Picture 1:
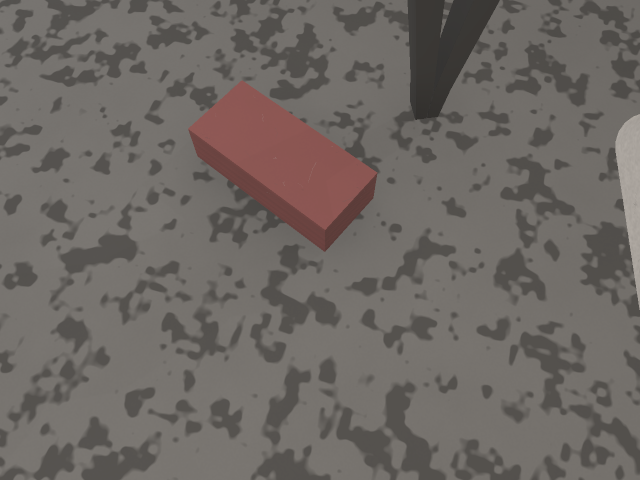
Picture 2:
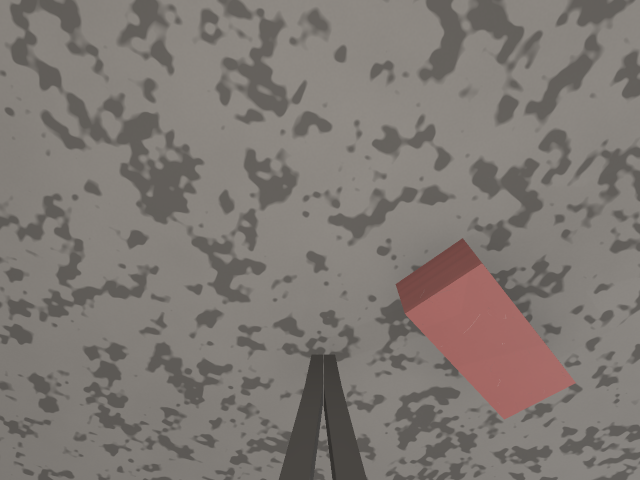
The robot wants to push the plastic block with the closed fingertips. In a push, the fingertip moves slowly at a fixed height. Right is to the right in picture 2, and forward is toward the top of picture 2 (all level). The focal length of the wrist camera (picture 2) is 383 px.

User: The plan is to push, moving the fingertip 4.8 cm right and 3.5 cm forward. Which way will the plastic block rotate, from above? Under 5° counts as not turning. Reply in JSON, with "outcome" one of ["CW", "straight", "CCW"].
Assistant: {"outcome": "CW"}

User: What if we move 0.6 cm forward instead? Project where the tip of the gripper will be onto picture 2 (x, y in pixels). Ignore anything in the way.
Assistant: (323, 352)

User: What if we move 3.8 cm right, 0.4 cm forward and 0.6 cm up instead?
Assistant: (420, 367)
